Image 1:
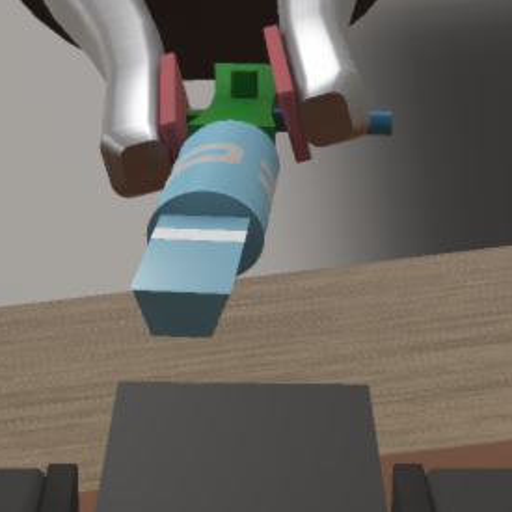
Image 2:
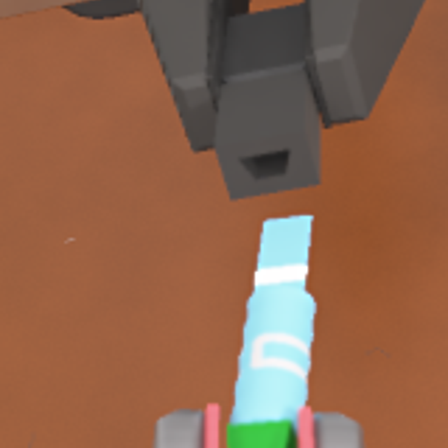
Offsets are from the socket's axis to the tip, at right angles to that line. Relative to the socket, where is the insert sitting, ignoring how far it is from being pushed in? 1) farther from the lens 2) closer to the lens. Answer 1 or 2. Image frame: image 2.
2
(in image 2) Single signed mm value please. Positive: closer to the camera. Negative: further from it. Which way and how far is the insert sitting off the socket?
1.9
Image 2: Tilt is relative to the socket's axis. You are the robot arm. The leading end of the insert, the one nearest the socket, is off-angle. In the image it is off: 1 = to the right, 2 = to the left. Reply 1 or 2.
1
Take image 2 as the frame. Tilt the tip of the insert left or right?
Left
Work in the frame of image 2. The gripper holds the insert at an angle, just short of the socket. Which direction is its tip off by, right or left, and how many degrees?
Right, 3 degrees
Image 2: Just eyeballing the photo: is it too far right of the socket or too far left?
It's too far right.
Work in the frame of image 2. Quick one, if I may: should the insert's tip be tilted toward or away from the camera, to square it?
Away
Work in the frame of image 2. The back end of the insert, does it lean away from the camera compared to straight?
Yes
